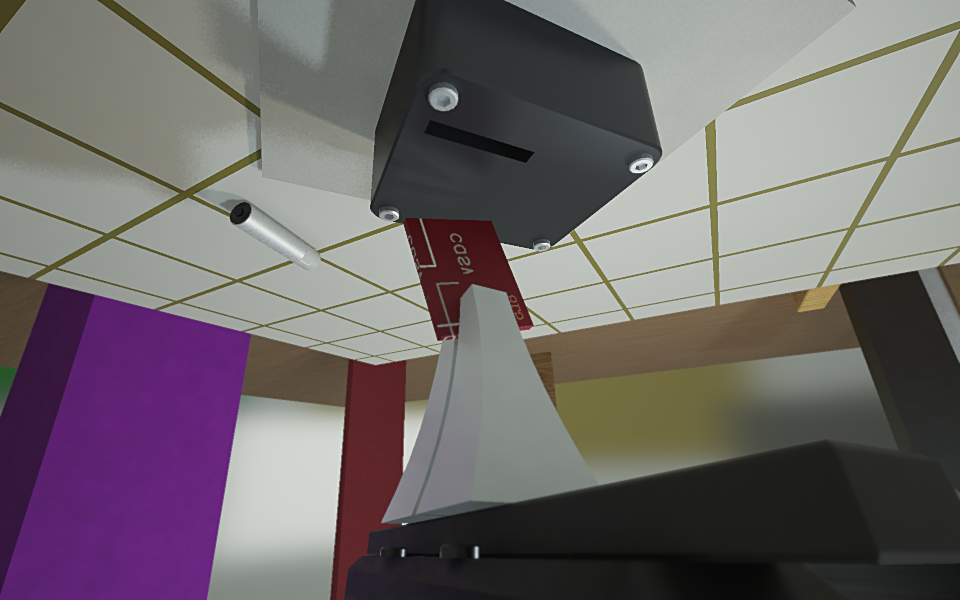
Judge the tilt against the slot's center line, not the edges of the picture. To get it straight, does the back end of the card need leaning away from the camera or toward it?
Away from the camera
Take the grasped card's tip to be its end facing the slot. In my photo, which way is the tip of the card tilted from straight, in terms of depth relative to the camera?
Away from the camera
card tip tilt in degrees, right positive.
-16
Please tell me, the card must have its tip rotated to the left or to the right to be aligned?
To the right.
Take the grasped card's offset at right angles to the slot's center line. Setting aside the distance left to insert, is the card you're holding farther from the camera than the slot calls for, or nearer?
Farther
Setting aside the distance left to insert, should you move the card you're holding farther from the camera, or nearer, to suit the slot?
Nearer
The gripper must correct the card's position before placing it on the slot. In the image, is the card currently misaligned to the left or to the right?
To the left
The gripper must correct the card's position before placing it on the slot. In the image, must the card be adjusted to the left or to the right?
To the right
